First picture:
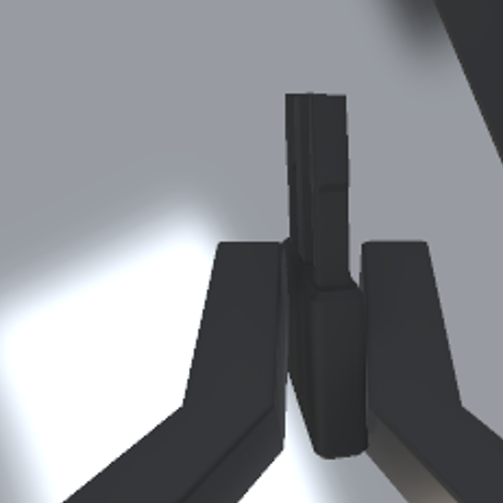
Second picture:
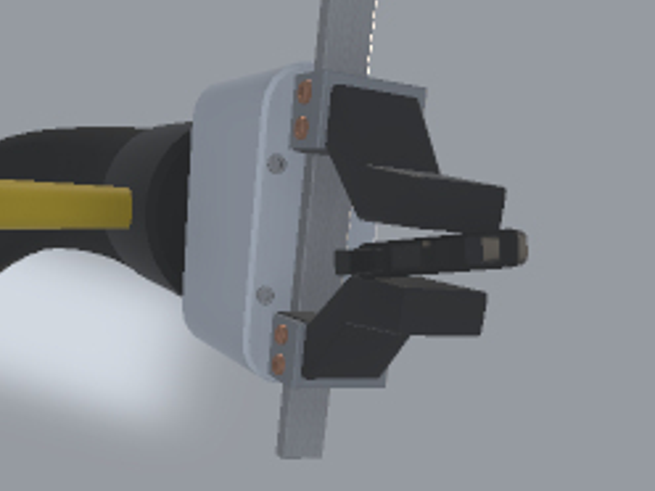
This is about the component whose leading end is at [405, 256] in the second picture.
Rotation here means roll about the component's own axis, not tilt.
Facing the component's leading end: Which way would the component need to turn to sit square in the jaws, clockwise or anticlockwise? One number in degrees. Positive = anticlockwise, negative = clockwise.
-12

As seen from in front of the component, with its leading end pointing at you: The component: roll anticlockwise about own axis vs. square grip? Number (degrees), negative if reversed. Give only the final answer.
12
